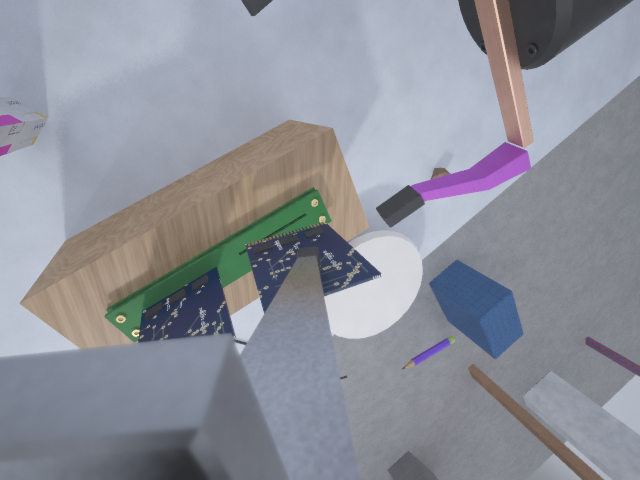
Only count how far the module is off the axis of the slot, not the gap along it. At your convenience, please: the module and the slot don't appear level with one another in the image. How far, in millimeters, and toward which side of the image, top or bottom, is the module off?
Toward the top, 5.2 mm

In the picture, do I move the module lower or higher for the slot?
Move it lower in the picture.

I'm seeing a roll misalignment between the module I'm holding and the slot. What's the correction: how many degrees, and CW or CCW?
15° CCW

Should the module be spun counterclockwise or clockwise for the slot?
Counterclockwise

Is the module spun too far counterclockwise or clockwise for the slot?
Clockwise

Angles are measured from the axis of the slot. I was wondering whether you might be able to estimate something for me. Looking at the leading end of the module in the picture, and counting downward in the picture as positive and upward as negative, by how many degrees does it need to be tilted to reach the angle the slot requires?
-3°

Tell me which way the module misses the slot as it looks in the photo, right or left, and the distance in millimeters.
Right, 3.7 millimeters

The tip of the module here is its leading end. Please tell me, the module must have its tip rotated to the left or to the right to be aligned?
To the left.
